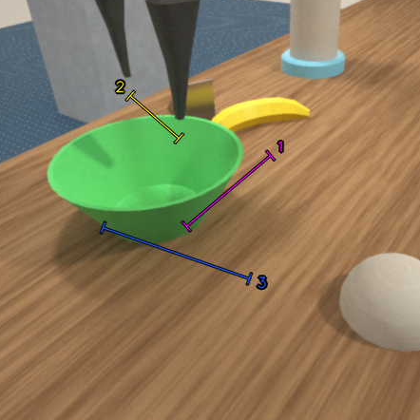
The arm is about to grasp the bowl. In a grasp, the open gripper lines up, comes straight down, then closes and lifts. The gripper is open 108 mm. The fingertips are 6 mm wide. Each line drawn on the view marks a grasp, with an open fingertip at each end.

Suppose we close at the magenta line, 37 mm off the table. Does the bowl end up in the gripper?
No.
